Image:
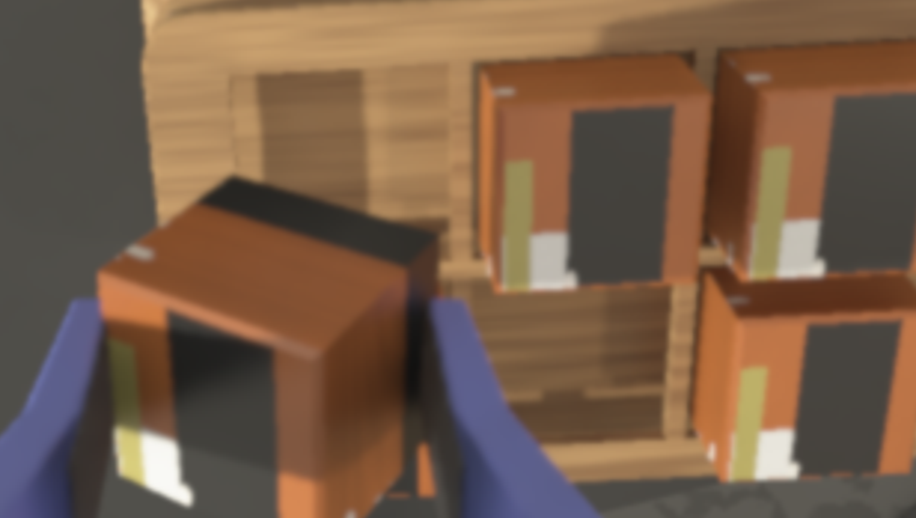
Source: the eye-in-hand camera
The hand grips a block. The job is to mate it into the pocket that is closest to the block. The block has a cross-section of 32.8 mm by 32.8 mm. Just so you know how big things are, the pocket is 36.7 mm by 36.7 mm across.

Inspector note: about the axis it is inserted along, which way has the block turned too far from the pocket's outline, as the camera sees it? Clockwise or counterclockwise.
clockwise
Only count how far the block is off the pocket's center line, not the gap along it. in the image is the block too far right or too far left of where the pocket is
too far left
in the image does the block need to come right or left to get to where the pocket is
right
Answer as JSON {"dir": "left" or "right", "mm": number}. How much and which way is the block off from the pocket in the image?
{"dir": "left", "mm": 3}
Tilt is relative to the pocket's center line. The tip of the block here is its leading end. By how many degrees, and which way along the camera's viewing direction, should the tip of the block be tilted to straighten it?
2° away from the camera
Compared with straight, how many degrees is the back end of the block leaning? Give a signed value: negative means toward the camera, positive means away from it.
+2°
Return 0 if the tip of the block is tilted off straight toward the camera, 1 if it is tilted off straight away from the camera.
0
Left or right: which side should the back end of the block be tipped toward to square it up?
Right
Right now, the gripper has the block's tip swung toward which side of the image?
Right
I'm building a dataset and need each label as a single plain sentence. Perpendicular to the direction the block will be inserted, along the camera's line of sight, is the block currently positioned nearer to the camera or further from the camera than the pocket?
It is positioned further from the camera.
